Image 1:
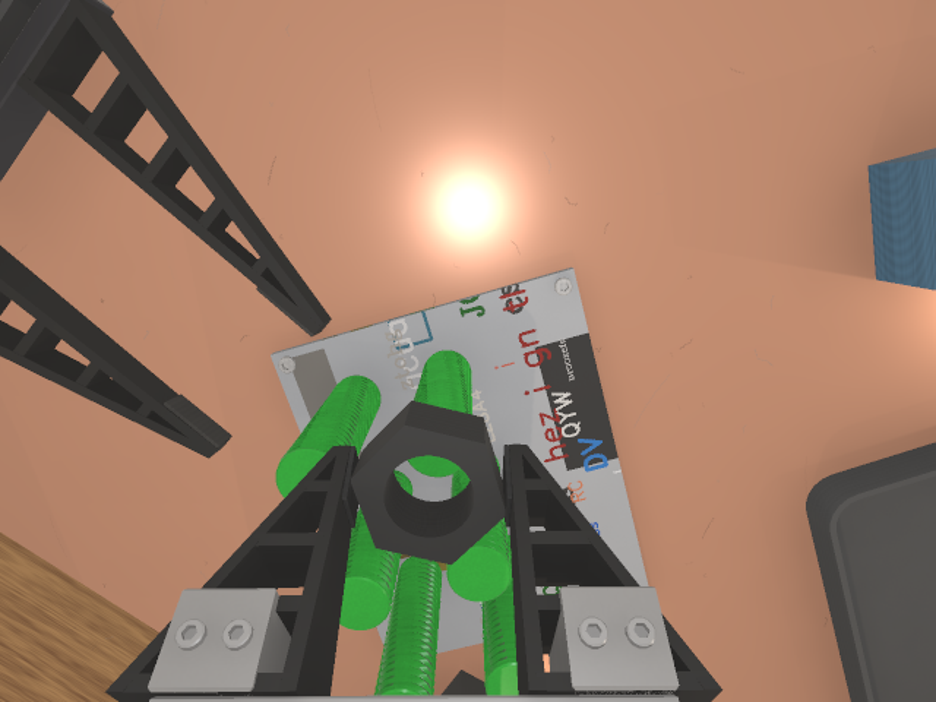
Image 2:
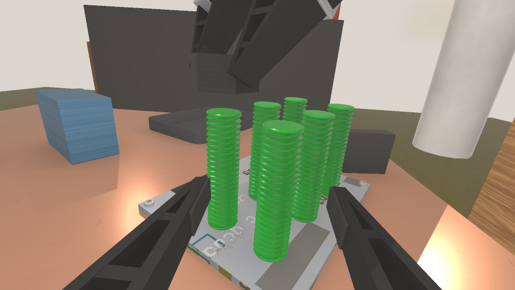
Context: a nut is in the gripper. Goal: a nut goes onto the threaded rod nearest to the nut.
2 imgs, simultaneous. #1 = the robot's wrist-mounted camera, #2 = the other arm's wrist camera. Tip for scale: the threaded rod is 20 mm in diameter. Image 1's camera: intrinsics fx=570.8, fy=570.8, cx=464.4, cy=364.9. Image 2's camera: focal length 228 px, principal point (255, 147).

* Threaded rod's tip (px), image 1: (437, 446)
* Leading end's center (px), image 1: (433, 465)
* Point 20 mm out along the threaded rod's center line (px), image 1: (432, 479)
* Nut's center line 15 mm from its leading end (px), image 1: (429, 493)
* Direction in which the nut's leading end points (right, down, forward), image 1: [0.01, -0.27, 0.96]
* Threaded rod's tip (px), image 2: (224, 111)
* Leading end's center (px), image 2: (224, 89)
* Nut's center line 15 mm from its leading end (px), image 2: (225, 59)
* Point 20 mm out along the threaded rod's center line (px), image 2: (224, 73)
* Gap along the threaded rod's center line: 11.8 mm
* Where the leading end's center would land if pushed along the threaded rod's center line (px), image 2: (224, 111)
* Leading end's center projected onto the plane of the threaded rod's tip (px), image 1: (435, 446)

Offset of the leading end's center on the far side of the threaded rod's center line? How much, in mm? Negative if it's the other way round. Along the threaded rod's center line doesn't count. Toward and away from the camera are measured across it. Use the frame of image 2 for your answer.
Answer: -0.3
